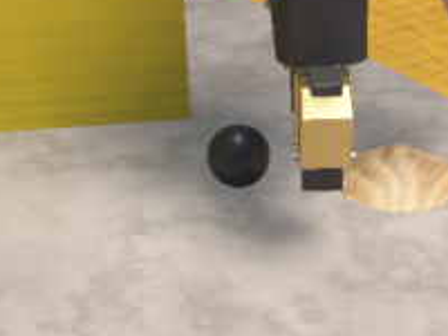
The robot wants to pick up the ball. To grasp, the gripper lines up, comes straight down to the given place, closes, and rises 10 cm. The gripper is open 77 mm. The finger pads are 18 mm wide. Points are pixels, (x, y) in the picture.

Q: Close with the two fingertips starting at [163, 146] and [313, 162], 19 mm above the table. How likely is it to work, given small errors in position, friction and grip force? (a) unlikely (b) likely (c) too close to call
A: c
